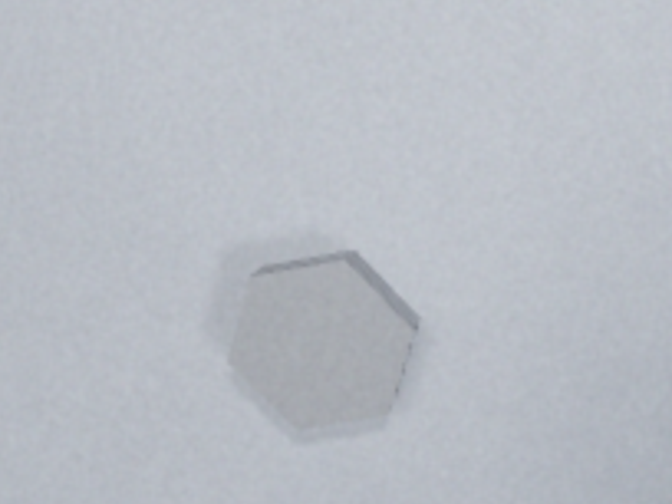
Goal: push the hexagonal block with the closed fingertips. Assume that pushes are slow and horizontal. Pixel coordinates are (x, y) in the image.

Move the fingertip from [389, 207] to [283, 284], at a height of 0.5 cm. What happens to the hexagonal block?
It slides, and turns counterclockwise by about 45° (seen from above).
